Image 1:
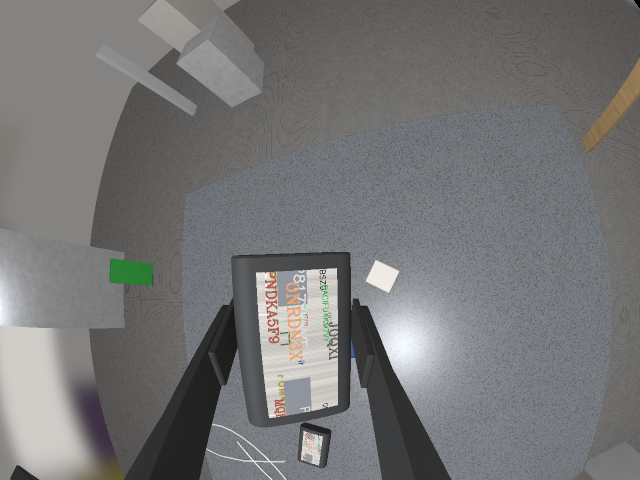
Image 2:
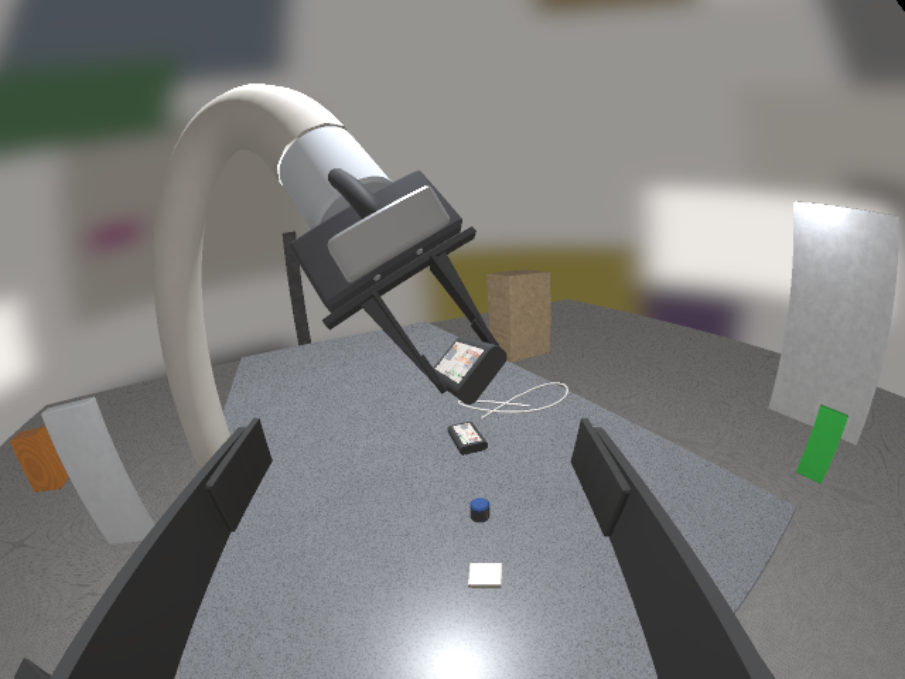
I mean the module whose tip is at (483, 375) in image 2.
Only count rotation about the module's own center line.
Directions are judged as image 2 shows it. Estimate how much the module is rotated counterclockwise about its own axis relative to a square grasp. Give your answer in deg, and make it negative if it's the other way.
17.4
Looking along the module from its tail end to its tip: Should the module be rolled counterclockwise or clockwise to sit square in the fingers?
counterclockwise
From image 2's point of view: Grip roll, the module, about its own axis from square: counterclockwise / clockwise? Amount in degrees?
17.4° counterclockwise
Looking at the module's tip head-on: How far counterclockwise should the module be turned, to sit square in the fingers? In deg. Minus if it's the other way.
-17.4
